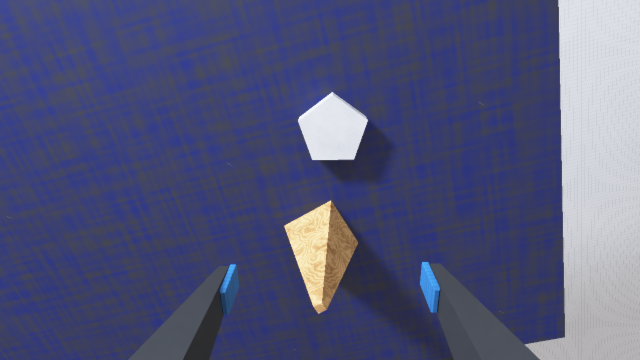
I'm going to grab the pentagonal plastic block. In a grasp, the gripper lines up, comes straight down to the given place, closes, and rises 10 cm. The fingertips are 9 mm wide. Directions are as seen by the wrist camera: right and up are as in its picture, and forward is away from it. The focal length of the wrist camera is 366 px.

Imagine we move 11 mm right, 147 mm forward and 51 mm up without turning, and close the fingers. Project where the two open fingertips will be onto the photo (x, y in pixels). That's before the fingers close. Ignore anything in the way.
(296, 155) and (380, 153)

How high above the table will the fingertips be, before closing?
7 mm

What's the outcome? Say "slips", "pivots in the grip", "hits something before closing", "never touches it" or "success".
success
